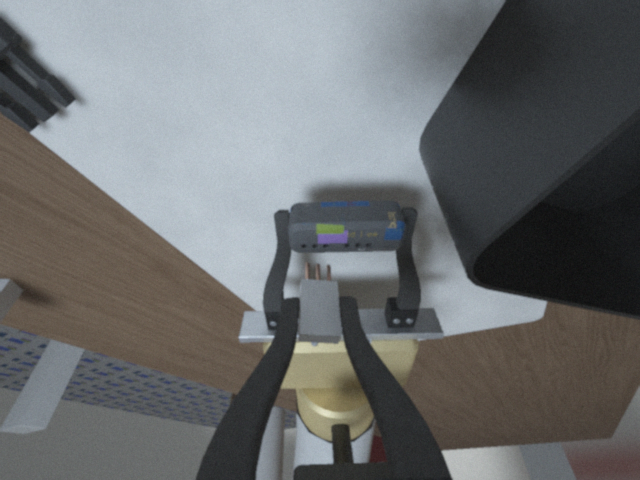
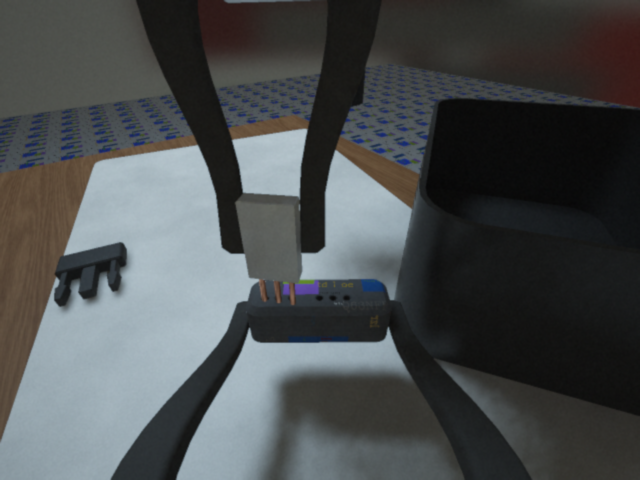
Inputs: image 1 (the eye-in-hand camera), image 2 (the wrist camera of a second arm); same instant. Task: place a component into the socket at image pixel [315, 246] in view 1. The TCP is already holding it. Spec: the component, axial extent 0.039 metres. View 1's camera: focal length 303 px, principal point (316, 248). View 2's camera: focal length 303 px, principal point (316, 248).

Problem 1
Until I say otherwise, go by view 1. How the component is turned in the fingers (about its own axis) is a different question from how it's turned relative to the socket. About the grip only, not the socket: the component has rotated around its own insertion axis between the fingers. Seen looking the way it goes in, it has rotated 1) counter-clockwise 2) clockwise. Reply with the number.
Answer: 2
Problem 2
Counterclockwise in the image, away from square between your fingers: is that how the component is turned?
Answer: No
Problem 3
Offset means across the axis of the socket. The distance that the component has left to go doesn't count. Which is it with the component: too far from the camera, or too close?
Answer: Too far from the camera, 7.1 mm.
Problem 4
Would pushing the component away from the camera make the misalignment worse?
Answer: Yes
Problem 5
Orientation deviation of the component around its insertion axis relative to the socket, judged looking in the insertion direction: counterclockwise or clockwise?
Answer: clockwise
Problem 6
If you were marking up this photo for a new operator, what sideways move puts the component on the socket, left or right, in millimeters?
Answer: Left, 1.3 mm
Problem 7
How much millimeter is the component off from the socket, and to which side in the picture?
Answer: 1.3 mm to the right
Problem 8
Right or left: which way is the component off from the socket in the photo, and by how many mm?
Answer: Right, 1.3 mm
